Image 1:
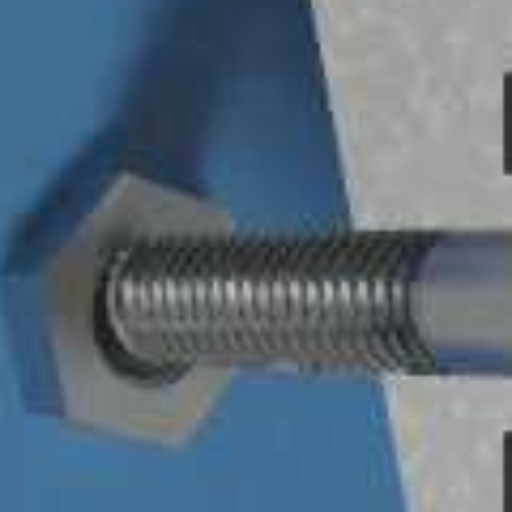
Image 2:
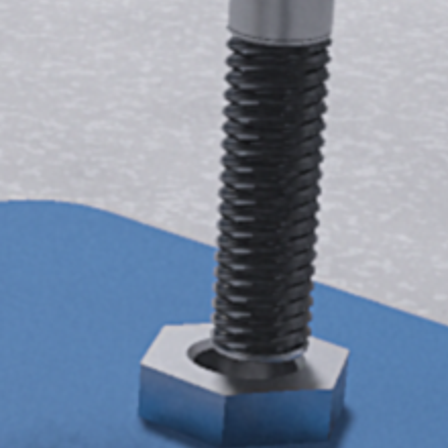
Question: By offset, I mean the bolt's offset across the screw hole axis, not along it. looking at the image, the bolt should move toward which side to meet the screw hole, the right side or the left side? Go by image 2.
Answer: the left side

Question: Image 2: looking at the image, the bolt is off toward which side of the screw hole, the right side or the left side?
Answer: the right side

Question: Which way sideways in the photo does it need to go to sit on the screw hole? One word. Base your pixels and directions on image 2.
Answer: left

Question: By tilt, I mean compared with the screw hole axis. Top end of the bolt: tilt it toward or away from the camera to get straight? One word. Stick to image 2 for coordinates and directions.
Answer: away
